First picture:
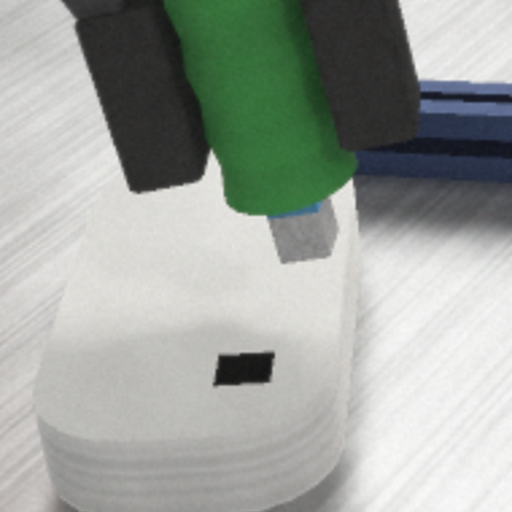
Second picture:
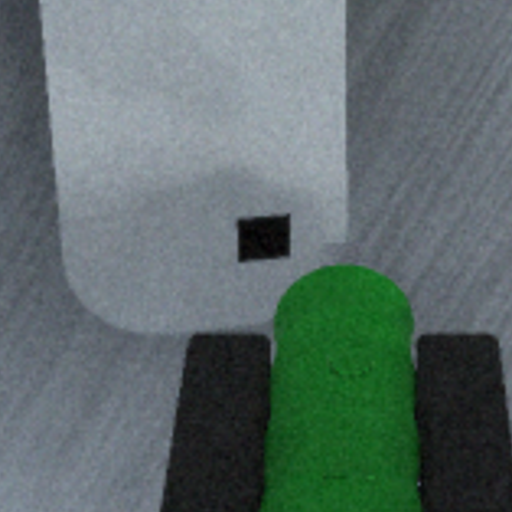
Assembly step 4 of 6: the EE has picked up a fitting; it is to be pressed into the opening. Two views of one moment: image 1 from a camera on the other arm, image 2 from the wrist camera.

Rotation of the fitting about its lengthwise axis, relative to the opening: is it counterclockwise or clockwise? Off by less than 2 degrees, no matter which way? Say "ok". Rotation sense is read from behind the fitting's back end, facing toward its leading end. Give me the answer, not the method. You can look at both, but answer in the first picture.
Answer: Clockwise
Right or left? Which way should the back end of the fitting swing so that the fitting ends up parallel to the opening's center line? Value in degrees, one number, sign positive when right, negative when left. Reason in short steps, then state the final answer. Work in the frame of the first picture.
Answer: Leading end at (310, 247)
20 mm back along its center line: (262, 80)
If it were straight, that would be at (288, 77)
The difference has a component of 26.3 px left
At about 9.79 px/mm, that's 26.3 / 9.79 = 2.7 mm
Its back end leans asin(2.7 / 20) = 8° that way, so its leading end points right
Final answer: 8
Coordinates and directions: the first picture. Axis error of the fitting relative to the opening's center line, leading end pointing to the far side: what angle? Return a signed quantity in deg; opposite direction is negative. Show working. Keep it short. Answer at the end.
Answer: If it were straight, the fitting would be seen about 61° from end-on
It's seen about 63° from end-on
Its back end leans 63 - 61 = 2° to the far side, so its leading end points to the near side
Final answer: -2
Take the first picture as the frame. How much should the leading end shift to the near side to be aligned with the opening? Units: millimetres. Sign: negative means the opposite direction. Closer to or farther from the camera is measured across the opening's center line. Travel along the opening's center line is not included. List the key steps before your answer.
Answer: The first picture: leading end at (310, 247), opening at (244, 368)
The second picture: leading end at (344, 263), opening at (264, 238)
Let g be the gap along the axis, d the offset away from the first picture's camera, and s the offset to the right in the first picture
s ≈ 8.9 mm
In the first picture it looks 11.7 mm out along the axis: 0.85 g + 0.53 d - 0.01 s = 11.7
In the second picture it looks 3.6 mm out along the axis: 0.66 g - 0.74 d - 0.08 s = 3.6
Solving: g = 11.2 mm, d = 4.2 mm
Final answer: 4.2
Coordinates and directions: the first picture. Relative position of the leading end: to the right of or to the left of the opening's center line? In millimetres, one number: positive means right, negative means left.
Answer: 8.9
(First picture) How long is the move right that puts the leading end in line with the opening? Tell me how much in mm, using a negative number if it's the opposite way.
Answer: -8.9
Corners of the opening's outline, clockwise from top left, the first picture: (218, 354), (275, 351), (270, 382), (212, 386)
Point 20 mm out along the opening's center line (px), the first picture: (218, 206)
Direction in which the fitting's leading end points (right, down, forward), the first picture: [0.24, 0.83, 0.51]
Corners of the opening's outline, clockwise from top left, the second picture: (236, 218), (290, 213), (290, 257), (238, 262)
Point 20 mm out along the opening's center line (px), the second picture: (276, 378)
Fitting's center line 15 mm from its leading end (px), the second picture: (342, 378)
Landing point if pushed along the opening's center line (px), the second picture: (332, 192)
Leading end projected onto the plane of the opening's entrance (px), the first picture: (322, 336)
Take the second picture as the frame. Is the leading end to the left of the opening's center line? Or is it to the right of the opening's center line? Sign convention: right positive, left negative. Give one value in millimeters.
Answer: 8.7
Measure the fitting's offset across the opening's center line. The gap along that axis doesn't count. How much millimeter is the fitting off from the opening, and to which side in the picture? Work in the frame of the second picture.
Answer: 8.7 mm to the right
